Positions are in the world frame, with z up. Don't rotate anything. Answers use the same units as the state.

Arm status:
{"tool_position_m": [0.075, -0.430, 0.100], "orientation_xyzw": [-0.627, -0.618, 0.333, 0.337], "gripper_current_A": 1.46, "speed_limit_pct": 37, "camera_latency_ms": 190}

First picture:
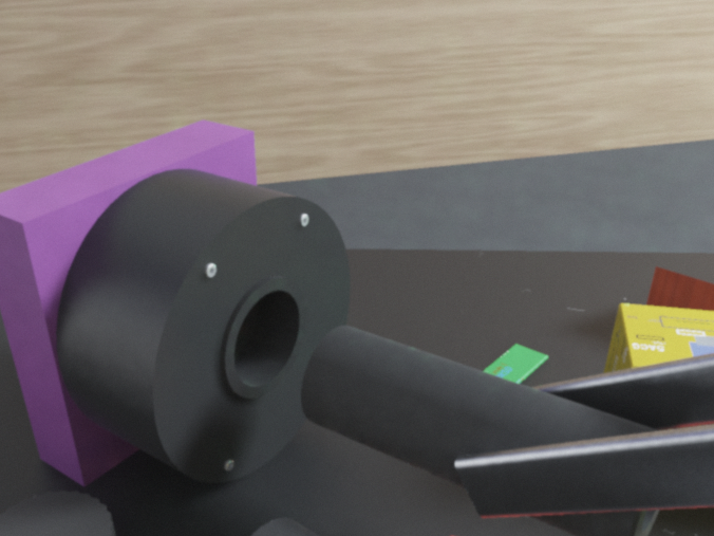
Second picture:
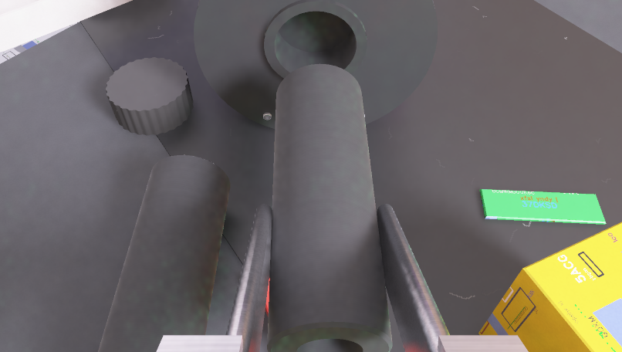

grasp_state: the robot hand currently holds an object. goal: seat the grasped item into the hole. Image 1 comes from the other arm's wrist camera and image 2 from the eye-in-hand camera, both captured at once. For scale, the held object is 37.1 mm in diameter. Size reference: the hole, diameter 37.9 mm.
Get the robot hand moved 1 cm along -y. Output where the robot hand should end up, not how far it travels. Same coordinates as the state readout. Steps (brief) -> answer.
Now at [0.075, -0.430, 0.100]
Move by [0.000, -0.010, 0.000]
x: 0.075 + 0.000 = 0.075
y: -0.430 - 0.010 = -0.440
z: 0.100 + 0.000 = 0.100
Answer: [0.075, -0.440, 0.100]
